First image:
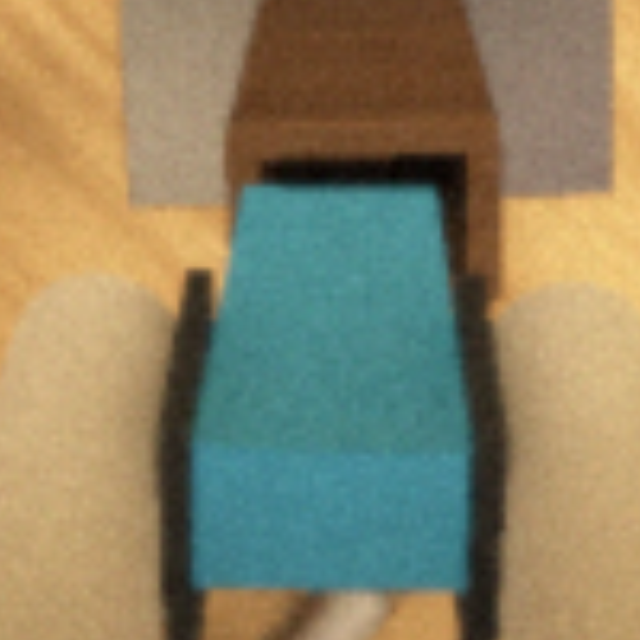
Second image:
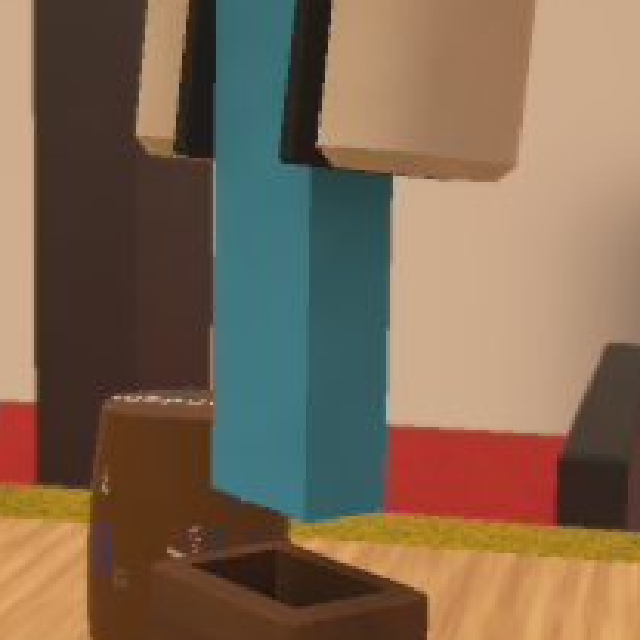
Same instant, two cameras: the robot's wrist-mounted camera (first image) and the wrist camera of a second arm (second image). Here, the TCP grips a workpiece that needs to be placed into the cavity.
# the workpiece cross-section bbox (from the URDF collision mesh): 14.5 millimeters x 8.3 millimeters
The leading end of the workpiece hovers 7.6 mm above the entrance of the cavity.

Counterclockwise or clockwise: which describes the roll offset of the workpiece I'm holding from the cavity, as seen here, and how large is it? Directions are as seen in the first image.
Clockwise, 2.8°.
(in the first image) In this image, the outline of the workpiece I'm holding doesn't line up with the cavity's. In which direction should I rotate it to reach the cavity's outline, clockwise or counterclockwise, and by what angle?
Counterclockwise, 2.8°.
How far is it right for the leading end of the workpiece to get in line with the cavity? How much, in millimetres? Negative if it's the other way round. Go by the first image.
2
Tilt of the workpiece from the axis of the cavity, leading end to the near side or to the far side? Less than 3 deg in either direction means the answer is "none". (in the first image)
none
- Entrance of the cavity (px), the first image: [364, 217]
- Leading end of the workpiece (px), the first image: [338, 240]
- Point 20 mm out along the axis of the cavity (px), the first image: [365, 298]
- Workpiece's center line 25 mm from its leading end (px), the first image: [335, 355]
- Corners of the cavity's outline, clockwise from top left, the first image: [259, 158], [466, 152], [468, 274], [264, 280]
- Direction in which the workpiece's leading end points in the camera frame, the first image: [-0.01, -0.09, 1.00]
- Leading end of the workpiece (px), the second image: [295, 500]
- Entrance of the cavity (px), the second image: [285, 577]
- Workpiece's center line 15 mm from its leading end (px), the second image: [298, 331]
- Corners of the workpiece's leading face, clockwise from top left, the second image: [211, 488], [288, 478], [384, 511], [304, 523]
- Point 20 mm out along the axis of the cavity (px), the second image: [289, 356]
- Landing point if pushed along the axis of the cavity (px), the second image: [294, 583]
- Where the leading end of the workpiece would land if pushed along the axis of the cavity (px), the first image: [339, 212]
